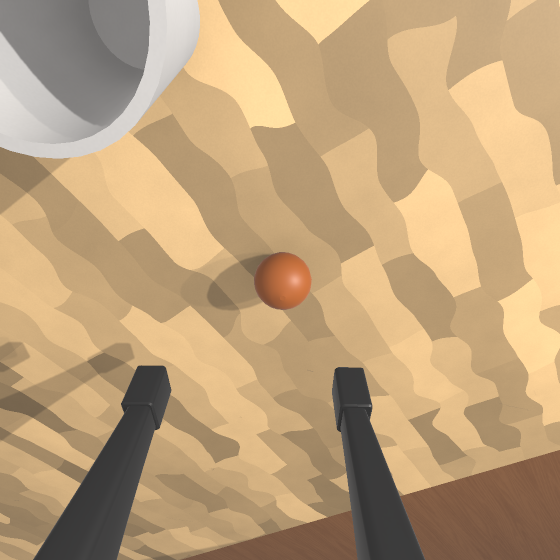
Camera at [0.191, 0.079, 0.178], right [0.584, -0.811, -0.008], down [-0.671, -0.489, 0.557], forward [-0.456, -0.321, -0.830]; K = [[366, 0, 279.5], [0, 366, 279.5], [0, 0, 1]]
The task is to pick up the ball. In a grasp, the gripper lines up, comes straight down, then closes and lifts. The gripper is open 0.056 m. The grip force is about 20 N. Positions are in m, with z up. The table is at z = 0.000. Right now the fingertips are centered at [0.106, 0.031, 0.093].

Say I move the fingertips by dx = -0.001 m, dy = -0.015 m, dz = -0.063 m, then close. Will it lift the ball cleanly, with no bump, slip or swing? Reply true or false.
false

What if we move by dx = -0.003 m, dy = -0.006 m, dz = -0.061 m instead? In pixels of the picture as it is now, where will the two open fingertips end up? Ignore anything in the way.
[210, 290] and [324, 291]

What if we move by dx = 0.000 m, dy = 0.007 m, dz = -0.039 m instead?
[178, 299] and [309, 300]
